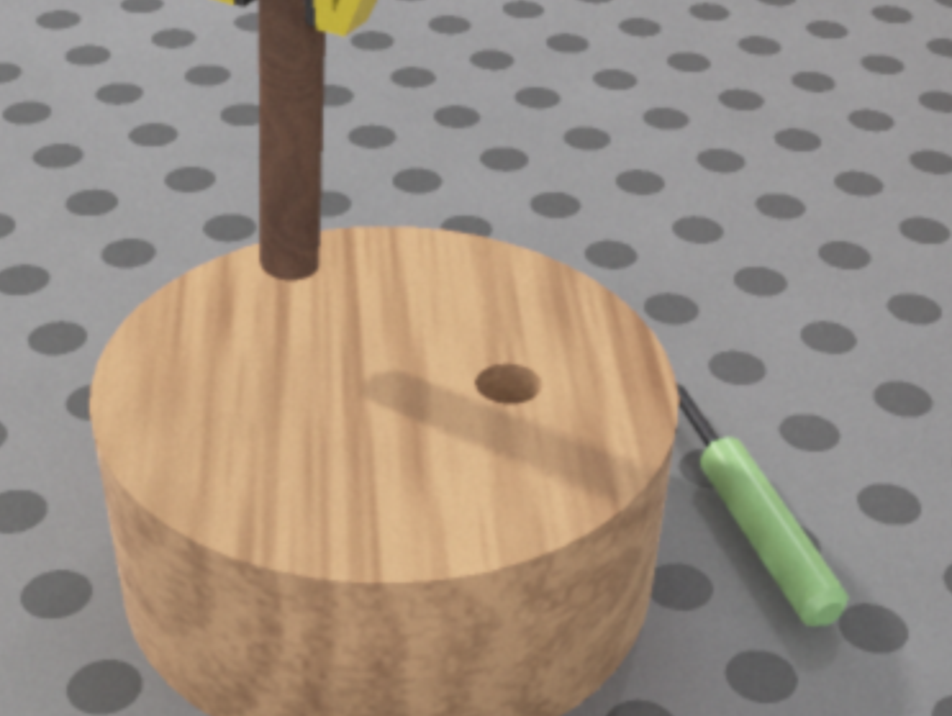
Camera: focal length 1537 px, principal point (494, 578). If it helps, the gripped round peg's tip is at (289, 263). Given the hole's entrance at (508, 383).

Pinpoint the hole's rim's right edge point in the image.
(542, 383)
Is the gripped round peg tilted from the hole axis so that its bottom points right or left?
left
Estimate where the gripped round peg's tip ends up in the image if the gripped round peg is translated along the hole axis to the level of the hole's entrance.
(295, 349)
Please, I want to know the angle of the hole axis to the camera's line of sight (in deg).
53°
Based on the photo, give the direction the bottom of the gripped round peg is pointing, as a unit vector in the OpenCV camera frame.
[-0.10, 0.69, 0.72]
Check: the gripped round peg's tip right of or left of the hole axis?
left
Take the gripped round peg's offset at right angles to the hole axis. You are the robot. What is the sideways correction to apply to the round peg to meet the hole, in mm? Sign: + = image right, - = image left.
+38.7 mm
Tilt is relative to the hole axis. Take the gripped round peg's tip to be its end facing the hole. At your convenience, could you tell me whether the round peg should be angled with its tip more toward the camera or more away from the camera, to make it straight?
Toward
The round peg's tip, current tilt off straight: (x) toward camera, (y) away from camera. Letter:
y
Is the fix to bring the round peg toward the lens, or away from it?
Toward the lens, 10.2 mm.
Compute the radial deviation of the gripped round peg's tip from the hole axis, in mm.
40.0 mm
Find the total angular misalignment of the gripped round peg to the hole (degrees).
4°
